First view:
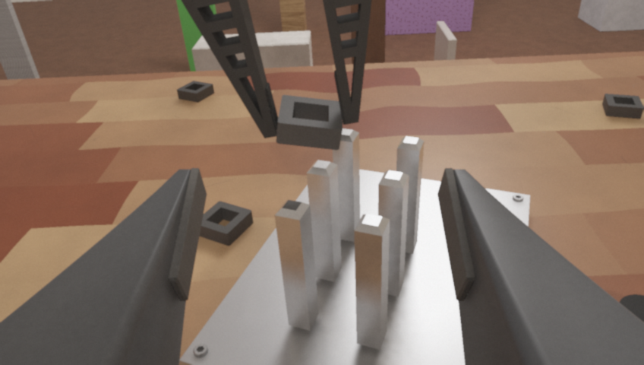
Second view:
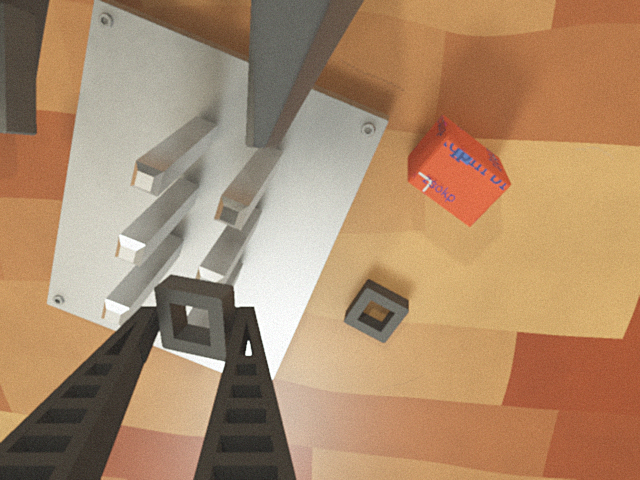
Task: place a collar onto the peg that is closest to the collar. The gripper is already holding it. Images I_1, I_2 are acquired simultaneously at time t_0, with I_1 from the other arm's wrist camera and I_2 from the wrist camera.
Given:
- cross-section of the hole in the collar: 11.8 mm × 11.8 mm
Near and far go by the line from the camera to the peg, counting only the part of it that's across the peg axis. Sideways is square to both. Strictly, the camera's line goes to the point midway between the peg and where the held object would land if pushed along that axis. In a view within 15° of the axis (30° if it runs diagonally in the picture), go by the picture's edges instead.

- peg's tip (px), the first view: [321, 164]
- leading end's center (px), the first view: [308, 131]
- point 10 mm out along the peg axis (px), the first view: [320, 138]
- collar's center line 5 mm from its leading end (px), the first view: [310, 118]
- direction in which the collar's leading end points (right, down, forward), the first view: [-0.12, 0.81, 0.57]
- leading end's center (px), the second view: [204, 310]
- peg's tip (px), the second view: [206, 285]
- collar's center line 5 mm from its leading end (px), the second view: [195, 319]
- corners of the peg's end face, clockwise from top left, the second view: [200, 276], [215, 282], [211, 293], [197, 288]
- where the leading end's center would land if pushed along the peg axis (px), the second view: [218, 286]
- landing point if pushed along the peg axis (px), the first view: [311, 164]
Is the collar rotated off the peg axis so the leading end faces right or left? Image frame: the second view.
right
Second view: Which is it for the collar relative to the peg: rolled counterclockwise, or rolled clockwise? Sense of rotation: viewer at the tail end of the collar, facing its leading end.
counterclockwise
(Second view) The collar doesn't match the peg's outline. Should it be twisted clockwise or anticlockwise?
clockwise
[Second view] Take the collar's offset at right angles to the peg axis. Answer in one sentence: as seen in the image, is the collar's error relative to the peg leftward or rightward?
Its error is rightward.
